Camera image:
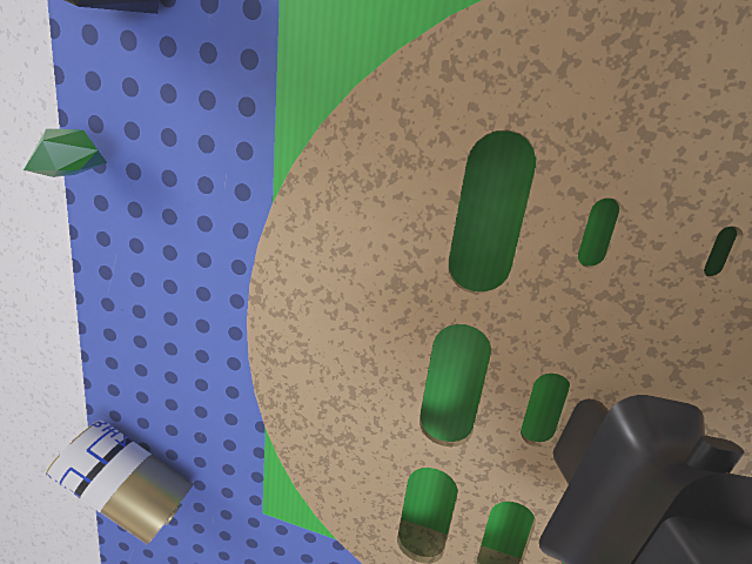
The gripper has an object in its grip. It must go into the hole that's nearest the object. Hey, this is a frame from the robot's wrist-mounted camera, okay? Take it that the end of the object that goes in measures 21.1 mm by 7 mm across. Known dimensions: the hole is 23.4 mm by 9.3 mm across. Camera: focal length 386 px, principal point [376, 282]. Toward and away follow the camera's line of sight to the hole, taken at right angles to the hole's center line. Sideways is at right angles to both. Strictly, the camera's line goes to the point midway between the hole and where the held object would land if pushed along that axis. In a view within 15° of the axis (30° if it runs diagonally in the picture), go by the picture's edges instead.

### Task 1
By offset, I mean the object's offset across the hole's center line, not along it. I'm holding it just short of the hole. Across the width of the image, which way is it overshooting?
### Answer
To the right.
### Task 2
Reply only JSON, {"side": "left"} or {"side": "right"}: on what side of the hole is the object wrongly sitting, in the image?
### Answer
{"side": "right"}
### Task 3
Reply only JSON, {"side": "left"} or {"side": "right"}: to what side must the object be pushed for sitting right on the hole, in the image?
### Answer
{"side": "left"}
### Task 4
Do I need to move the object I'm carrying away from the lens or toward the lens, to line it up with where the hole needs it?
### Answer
I need to move it toward the lens.
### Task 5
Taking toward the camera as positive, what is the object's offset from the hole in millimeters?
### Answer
-3.5 mm
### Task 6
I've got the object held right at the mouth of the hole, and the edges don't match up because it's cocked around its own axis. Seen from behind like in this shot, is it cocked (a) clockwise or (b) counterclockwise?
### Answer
a
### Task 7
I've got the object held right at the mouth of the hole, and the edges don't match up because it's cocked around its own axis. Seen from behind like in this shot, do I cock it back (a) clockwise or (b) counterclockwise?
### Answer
b
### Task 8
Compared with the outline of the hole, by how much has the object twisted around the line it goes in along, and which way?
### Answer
Clockwise, 7°.
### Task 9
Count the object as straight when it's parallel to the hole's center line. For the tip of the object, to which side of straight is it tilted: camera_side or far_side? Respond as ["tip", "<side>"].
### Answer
["tip", "camera_side"]
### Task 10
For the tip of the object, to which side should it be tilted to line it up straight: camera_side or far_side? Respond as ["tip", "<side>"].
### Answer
["tip", "far_side"]
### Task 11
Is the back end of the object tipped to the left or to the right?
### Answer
right
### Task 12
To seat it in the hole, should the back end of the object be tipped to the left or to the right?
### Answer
left
